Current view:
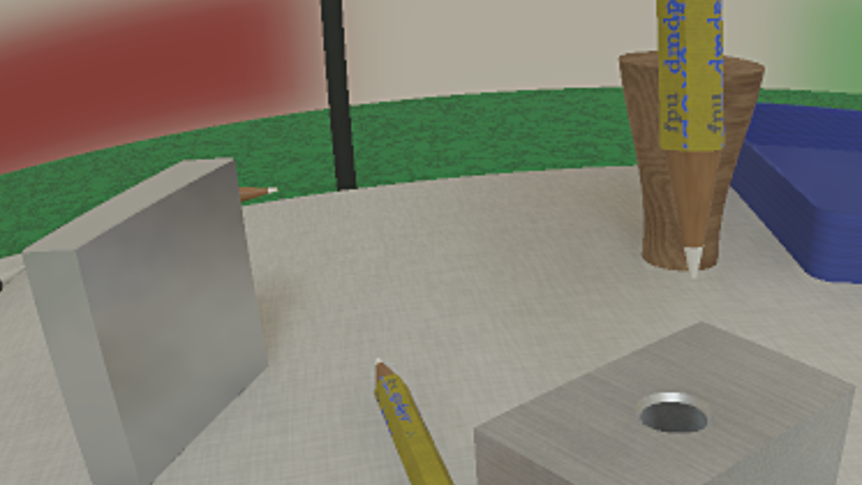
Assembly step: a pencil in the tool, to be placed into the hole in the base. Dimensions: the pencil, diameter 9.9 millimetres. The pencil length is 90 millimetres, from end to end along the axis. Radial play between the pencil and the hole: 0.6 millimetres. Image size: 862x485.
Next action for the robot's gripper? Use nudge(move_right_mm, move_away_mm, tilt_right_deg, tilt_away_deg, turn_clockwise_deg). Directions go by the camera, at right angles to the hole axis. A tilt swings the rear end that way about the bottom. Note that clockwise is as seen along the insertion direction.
nudge(-1.3, -1.0, 4, -7, 0)
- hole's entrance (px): [674, 412]
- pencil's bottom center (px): [693, 277]
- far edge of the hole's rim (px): [676, 396]
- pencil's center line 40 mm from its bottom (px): [690, 13]
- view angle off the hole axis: 59.9°
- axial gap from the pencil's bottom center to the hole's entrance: 23.5 mm
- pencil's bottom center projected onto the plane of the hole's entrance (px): [682, 409]
